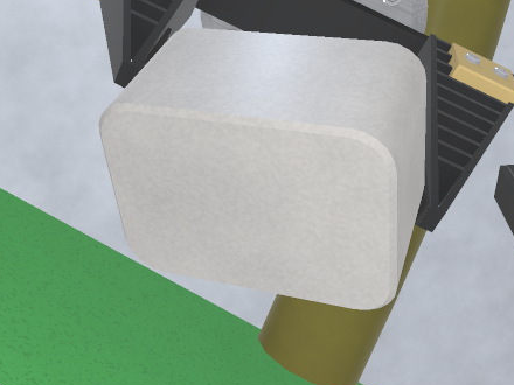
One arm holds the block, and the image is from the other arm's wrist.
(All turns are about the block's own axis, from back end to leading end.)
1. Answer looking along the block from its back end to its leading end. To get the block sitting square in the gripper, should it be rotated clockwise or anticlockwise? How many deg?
29° anticlockwise
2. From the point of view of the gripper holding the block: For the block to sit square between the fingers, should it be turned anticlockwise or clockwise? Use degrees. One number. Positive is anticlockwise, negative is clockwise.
29
